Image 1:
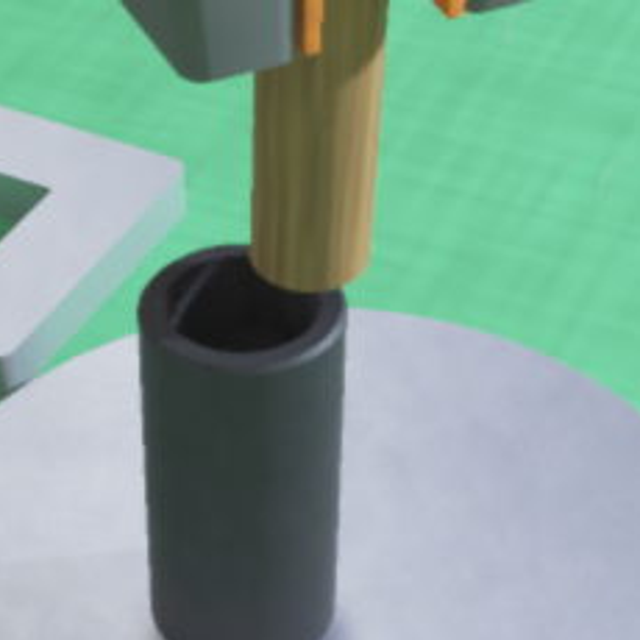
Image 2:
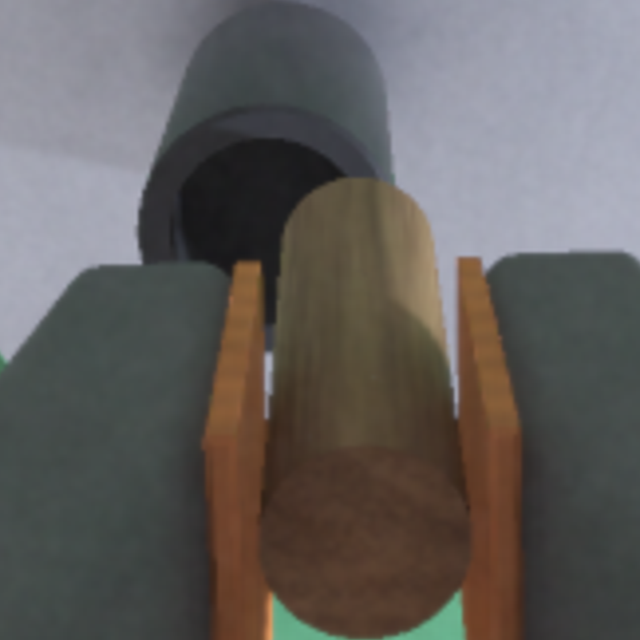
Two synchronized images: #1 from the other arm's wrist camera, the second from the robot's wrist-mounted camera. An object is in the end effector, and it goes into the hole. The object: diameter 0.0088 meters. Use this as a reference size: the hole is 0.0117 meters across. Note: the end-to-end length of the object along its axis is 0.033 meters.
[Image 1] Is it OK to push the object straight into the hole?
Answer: Not yet. Tilt the object's back end 2.3° to the far side, pivoting on its tip. Shift the object 4.9 mm left and 2.0 mm to the near side. Then slide it straight in.
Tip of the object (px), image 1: (309, 253)
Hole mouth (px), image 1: (242, 303)
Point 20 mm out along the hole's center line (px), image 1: (241, 58)
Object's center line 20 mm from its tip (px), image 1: (321, 8)
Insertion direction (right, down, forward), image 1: [0.03, 0.64, 0.77]
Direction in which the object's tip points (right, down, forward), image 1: [0.01, 0.61, 0.79]
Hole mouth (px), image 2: (267, 232)
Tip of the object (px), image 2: (358, 249)
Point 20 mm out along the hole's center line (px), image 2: (251, 363)
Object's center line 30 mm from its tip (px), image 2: (364, 511)
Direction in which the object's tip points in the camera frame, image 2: [-0.03, -0.22, 0.98]
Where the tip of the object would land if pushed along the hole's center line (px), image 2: (357, 233)
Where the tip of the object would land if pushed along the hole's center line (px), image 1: (309, 286)
